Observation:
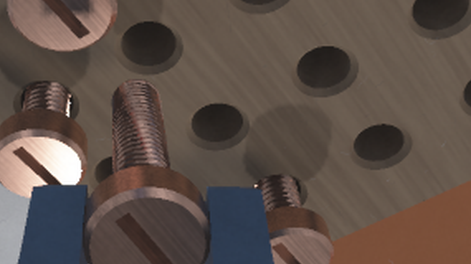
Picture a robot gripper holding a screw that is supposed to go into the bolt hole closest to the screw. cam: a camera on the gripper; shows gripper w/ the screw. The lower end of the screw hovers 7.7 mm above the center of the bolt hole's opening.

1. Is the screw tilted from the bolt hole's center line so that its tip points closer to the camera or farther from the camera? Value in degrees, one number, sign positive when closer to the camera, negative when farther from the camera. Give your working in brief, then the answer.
Tip at [136, 100]
30 mm back along its center line: [145, 212]
If it were straight, that would be at [138, 253]
The difference has a component of 36.0 px closer to the camera
At about 5.35 px/mm, that's 36.0 / 5.35 = 6.7 mm
Its tail end leans asin(6.7 / 30) = 13° that way, so its tip points farther from the camera
Final answer: -13
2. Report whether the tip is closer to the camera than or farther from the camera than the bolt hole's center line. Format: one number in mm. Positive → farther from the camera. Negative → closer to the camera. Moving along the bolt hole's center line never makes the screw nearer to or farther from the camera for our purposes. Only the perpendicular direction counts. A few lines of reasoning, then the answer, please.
Tip at [136, 100], bolt hole at [148, 48]
Gap along the axis ≈ 7.7 mm
Pushed straight in, it lands at [135, 70]
Its miss has a component of 21.6 px farther from the camera
Scale that way ≈ 4.75 px/mm
Offset = 21.6 / 4.75 = 4.5 mm
Final answer: 4.5
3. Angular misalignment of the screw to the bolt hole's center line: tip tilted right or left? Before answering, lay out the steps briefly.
Tip at [136, 100]
30 mm back along its center line: [145, 212]
If it were straight, that would be at [138, 253]
The difference has a component of 8.1 px right
At about 7.9 px/mm, that's 8.1 / 7.9 = 1.0 mm
Its tail end leans asin(1.0 / 30) = 2° that way, so its tip points left
Final answer: Left
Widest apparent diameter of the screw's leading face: 48 px
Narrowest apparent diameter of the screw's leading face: 42 px
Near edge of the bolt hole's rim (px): [148, 25]
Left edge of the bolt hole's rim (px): [120, 48]
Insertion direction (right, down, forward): [-0.02, -0.53, 0.85]
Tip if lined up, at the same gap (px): [149, 77]
